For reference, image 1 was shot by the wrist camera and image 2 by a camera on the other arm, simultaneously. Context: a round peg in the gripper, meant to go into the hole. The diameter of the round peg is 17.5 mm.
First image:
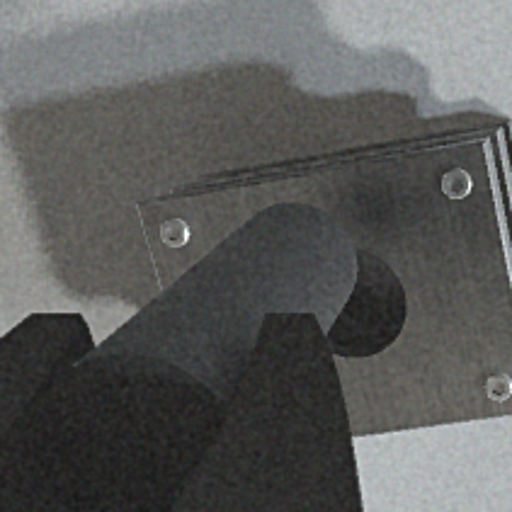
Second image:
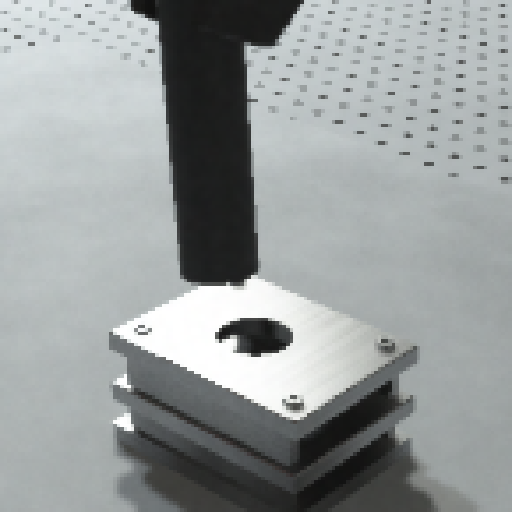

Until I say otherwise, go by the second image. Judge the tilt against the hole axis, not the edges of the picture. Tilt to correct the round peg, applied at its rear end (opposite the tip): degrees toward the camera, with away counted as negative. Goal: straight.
5°
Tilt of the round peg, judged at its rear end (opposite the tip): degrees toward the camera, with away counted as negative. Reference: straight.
-5°
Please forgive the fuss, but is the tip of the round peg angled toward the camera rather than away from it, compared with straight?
Yes
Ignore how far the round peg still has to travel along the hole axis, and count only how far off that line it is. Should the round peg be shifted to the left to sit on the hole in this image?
No
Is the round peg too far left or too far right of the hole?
left
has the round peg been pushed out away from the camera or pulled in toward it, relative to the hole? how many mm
pulled in toward the camera, 8 mm
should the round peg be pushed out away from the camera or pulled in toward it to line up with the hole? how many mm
pushed out away from the camera, 8 mm
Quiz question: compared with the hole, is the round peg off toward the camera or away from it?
Toward it
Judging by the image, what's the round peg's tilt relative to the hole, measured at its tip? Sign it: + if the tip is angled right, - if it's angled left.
4°
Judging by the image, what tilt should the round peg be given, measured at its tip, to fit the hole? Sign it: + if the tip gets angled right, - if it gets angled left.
-4°
